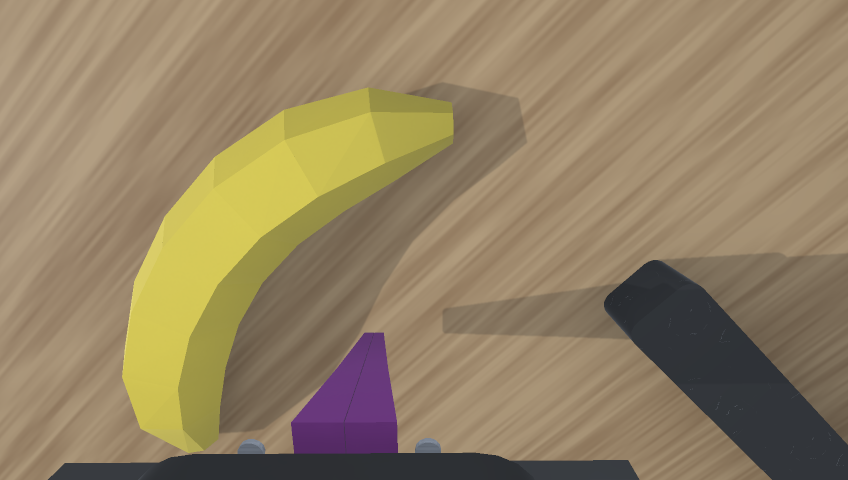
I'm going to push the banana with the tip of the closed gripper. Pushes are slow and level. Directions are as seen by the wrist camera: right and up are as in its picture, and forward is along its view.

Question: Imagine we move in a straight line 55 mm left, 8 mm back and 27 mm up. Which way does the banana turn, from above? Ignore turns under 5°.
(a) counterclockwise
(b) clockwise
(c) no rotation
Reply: b

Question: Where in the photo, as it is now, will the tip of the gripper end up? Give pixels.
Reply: [194, 265]

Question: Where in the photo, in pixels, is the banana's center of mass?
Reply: [238, 263]
